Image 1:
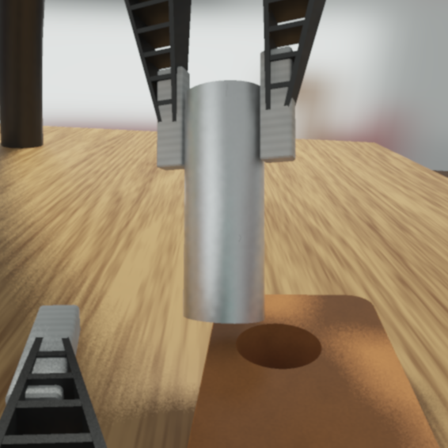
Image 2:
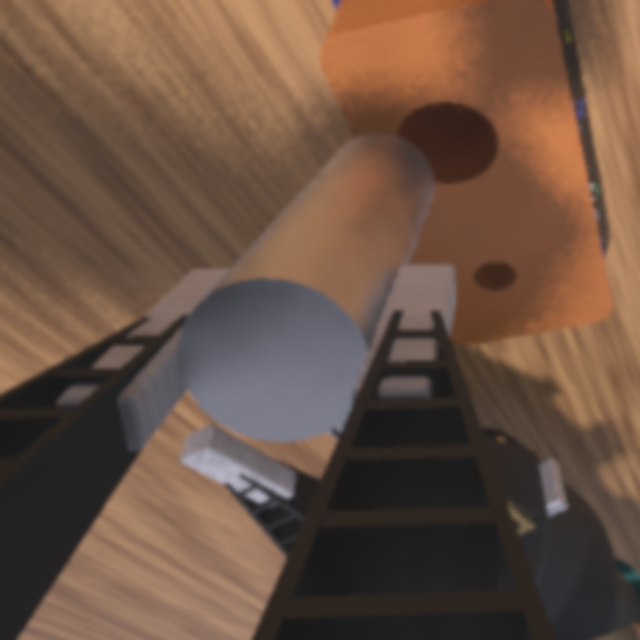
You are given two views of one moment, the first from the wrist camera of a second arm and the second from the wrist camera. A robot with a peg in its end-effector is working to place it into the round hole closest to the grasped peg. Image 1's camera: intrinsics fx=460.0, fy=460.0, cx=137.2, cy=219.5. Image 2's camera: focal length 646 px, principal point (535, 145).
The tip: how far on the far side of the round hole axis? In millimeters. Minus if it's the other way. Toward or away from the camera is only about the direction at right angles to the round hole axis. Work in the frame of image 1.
0.5
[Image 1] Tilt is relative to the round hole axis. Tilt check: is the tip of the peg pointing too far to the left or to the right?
left
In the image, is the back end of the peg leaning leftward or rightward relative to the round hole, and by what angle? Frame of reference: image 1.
Rightward, 3°
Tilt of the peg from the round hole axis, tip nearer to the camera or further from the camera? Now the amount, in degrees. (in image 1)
21° nearer
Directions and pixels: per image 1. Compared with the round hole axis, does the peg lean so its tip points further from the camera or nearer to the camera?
Nearer
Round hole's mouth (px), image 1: (277, 344)
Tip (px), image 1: (223, 317)
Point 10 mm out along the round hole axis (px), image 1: (276, 316)
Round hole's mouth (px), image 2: (447, 144)
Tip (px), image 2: (381, 183)
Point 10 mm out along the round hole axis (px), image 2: (445, 169)
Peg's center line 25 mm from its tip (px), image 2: (357, 223)
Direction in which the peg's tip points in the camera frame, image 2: [-0.03, -0.28, 0.96]
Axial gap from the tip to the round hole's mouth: 9.6 mm
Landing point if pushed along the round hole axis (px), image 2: (385, 158)
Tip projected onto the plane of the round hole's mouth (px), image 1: (225, 343)
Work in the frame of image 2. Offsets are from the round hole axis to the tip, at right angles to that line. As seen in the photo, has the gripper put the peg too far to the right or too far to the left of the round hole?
It has put it too far to the left.
